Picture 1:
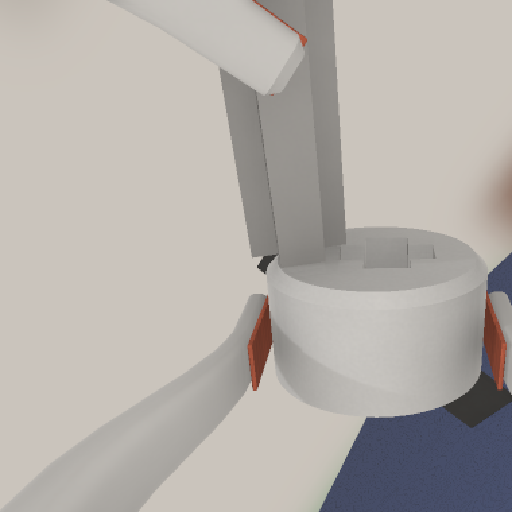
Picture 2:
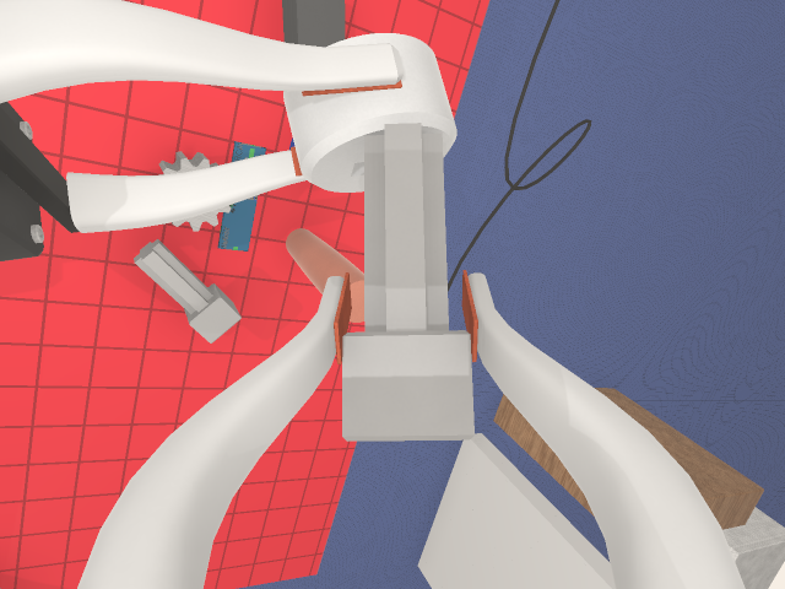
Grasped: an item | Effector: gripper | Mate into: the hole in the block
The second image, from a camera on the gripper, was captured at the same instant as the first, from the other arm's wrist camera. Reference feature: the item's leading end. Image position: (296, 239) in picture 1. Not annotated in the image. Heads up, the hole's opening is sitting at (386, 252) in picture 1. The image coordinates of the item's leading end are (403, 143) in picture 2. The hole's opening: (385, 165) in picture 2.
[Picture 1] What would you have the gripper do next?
Swing the item's back end 14 degrees away from the camera, pivoting on its tip. Turn it 14 degrees clockwise, as seen from its back end. Shift the item 18.3 mm right and 1.7 mm toward the camera. Then push it straight in.
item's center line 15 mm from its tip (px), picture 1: (288, 171)
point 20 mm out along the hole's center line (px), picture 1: (386, 152)
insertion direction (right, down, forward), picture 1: [0.02, 0.91, 0.42]
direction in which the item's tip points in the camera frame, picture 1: [0.03, 0.78, 0.63]
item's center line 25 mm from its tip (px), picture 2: (405, 237)
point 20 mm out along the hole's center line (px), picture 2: (403, 231)
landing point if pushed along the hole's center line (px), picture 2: (400, 133)
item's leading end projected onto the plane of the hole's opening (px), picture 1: (297, 252)
